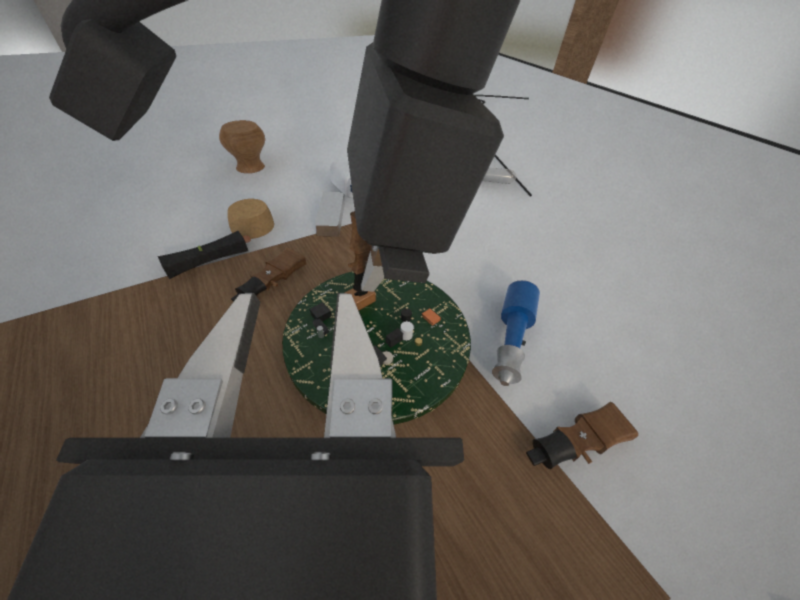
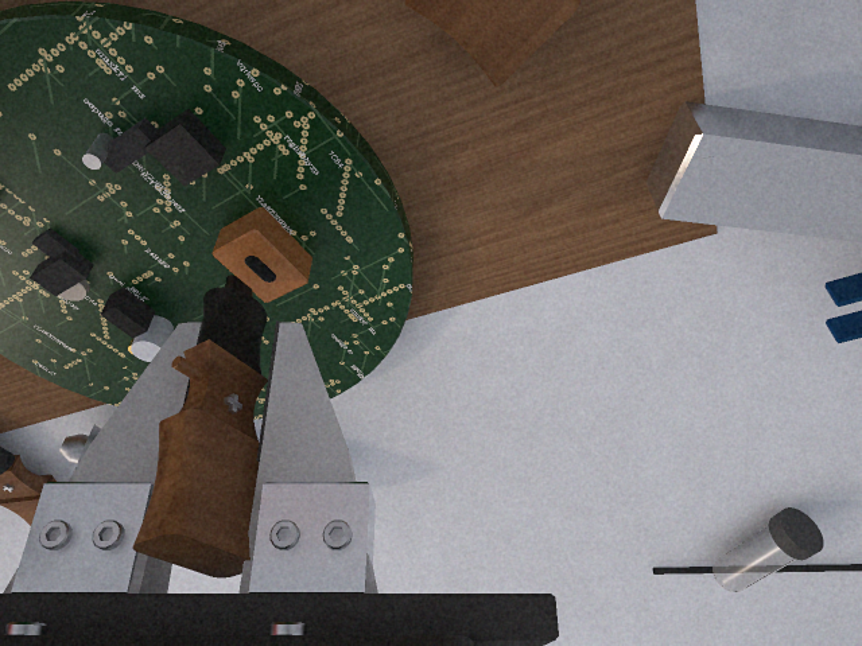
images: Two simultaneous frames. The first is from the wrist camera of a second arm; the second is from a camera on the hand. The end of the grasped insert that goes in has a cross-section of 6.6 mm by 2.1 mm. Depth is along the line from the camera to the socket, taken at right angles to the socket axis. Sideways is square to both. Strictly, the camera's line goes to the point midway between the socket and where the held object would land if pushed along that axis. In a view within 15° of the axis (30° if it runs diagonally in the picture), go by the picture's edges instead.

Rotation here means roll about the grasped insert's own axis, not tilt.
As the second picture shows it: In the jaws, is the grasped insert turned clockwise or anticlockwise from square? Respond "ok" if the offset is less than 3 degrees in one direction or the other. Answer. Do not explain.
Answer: anticlockwise

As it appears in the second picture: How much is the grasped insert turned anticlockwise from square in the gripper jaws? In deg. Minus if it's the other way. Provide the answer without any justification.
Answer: 30

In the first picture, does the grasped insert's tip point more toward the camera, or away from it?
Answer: away
